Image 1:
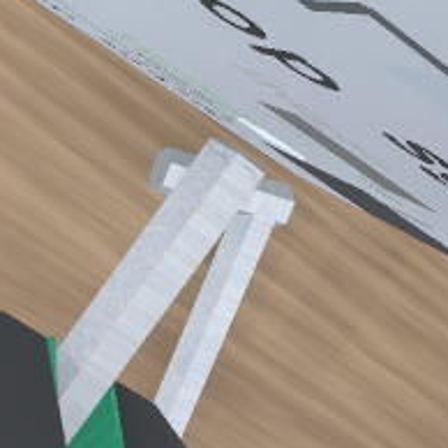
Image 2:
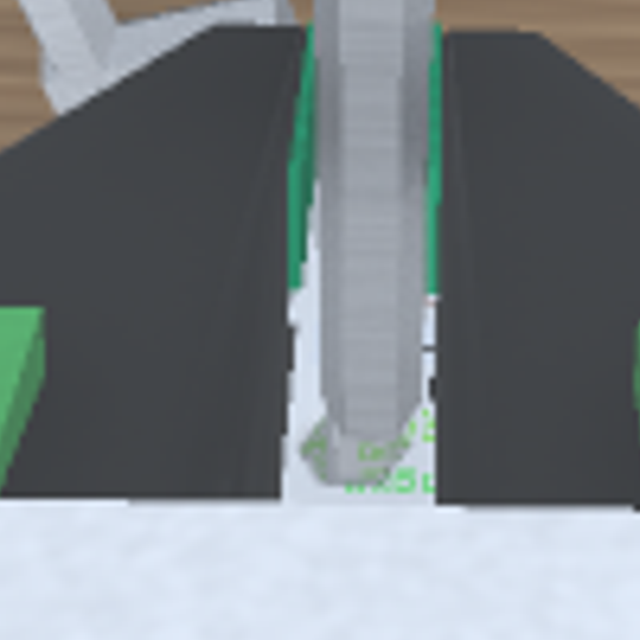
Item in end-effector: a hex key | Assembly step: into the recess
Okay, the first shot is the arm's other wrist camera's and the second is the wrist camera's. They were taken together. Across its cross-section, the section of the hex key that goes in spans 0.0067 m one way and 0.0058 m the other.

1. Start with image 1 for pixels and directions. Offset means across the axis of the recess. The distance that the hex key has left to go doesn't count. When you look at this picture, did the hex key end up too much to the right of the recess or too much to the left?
left
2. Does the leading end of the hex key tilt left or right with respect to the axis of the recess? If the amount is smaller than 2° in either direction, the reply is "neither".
neither
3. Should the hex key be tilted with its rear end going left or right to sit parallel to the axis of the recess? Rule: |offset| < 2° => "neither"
neither
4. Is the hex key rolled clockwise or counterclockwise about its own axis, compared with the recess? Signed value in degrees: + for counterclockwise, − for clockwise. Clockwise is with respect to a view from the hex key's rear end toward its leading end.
0
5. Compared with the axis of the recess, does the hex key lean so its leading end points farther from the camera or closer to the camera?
Farther
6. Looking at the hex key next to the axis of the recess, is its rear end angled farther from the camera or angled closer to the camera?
Closer
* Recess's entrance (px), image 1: (270, 138)
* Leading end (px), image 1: (239, 154)
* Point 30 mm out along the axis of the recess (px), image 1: (91, 392)
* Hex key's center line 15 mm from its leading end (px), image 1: (144, 284)
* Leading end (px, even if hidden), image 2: (371, 406)
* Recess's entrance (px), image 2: (353, 439)
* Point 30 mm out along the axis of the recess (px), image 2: (323, 109)
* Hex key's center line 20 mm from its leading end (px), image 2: (372, 211)
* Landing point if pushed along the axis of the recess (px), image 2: (373, 433)
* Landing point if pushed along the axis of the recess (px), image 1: (257, 129)
